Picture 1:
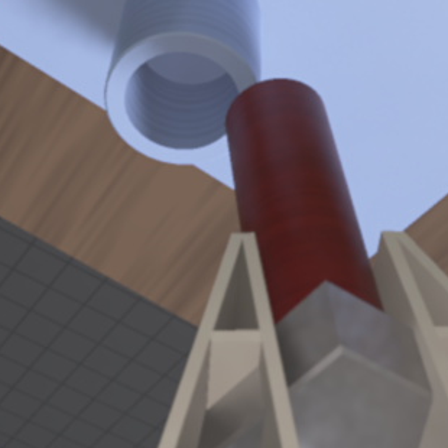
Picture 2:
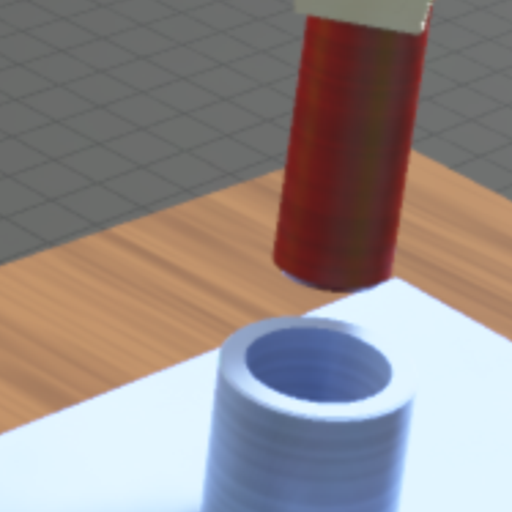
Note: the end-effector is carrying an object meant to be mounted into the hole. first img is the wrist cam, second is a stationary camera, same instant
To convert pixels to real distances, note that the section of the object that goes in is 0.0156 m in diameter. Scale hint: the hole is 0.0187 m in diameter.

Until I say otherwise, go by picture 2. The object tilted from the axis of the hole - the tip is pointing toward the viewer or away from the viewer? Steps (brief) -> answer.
If it were straight, the object would be seen about 62° from end-on
It's seen about 69° from end-on
Its back end leans 69 - 62 = 7° away from the viewer, so its tip points toward the viewer
So: toward
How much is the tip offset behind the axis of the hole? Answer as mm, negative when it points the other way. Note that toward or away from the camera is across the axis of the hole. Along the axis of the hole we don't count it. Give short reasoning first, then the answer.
Picture 2: tip at (330, 273), hole at (318, 364)
Picture 1: tip at (274, 117), hole at (181, 102)
Let g be the gap along the axis, d the offset away from picture 2's camera, and s the offset to the right in picture 2
s ≈ 0.0 mm
In picture 2 it looks 11.7 mm out along the axis: 0.87 g + 0.49 d = 11.7
In picture 1 it looks 14.5 mm across the axis (right is positive): 0.98 d + 0.19 s = 14.5
Solving: g = 5.1 mm, d = 14.8 mm
So: +14.8
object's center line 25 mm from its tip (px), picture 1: (297, 221)
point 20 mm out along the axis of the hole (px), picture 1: (171, 178)
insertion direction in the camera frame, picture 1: [0.10, -0.65, 0.75]
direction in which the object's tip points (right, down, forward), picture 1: [-0.02, -0.65, 0.76]
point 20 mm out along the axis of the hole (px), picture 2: (337, 221)
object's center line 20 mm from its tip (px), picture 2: (352, 126)
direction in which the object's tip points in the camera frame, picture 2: [-0.14, 0.97, 0.20]
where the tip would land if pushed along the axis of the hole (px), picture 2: (326, 307)
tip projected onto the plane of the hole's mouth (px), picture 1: (274, 99)
